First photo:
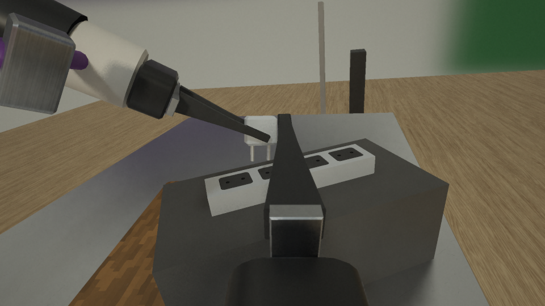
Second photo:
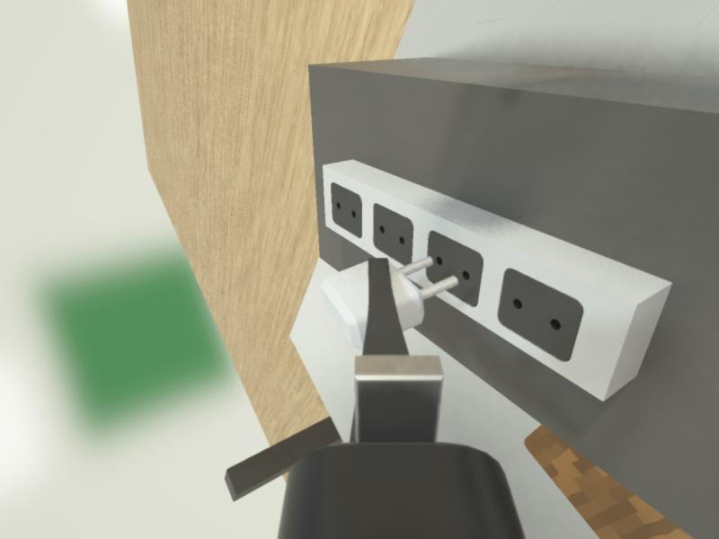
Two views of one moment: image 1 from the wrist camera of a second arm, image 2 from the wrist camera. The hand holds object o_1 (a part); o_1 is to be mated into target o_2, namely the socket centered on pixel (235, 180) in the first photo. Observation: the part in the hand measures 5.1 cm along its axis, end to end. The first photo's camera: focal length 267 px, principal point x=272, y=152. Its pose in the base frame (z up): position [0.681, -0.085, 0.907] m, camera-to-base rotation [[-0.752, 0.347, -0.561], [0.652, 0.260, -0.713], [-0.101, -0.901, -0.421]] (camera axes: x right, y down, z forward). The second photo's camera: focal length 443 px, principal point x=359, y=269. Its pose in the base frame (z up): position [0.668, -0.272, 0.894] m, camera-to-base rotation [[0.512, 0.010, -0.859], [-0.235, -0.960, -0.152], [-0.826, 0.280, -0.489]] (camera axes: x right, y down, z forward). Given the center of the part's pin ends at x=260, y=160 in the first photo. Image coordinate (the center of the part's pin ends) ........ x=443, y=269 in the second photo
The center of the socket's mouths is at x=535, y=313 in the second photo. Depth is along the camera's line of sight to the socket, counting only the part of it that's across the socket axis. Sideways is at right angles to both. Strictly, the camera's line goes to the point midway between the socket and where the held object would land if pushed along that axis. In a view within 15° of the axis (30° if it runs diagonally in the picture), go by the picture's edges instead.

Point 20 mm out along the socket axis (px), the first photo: x=232, y=165
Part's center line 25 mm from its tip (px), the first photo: x=260, y=139
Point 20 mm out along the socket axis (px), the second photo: x=504, y=329
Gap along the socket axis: 27 mm
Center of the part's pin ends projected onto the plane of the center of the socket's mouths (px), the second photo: x=485, y=253
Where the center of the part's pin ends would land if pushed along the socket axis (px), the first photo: x=263, y=180
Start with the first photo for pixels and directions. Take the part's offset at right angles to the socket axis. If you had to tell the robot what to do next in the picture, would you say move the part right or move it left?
I'd say move it left.
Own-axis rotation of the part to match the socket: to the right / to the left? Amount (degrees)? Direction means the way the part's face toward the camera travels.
0°
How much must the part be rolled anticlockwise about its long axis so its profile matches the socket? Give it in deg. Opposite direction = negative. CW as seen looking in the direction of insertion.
0
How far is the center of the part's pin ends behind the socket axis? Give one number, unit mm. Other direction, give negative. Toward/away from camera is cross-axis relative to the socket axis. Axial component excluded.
-12
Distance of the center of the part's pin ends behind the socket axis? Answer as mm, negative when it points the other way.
-12
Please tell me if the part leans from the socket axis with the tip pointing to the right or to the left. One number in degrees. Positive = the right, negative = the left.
-8
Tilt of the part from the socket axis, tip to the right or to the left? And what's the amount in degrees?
8° left
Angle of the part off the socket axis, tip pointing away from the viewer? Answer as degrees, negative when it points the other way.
-12
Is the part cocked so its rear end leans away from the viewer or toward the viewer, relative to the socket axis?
Away
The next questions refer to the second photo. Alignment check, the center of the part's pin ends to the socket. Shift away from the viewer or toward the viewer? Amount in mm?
11 mm toward
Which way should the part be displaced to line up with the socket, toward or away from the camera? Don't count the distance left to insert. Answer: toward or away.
toward
